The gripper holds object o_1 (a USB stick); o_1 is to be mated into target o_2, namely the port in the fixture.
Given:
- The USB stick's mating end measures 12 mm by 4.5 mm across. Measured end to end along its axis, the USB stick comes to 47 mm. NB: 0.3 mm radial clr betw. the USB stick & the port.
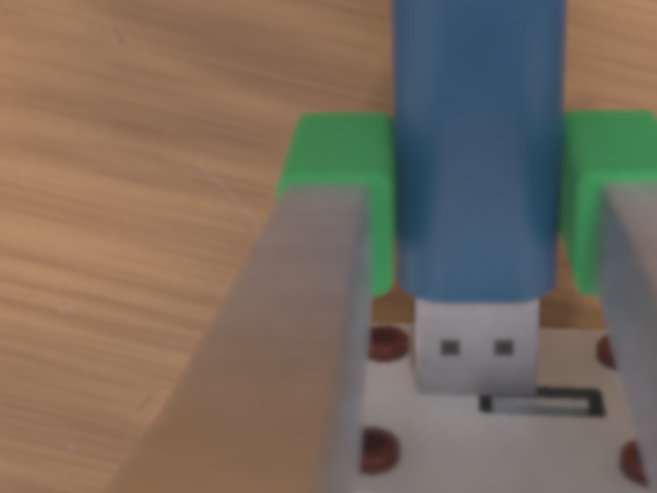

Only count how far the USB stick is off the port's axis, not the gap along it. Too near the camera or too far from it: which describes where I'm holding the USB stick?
Too far from it.

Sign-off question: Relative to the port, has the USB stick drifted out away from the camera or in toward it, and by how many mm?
Out away from the camera, 1.6 mm

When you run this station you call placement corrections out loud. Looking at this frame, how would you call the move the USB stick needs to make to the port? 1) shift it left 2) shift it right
2

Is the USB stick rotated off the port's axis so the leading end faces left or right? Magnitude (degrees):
1 degree right
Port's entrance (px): [540, 400]
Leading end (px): [475, 383]
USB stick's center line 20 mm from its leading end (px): [477, 206]
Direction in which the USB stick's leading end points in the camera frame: [0.03, 0.94, 0.34]

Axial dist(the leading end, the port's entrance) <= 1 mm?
Yes
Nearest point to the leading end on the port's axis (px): [541, 398]
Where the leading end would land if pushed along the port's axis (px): [475, 386]
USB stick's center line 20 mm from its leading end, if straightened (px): [481, 207]
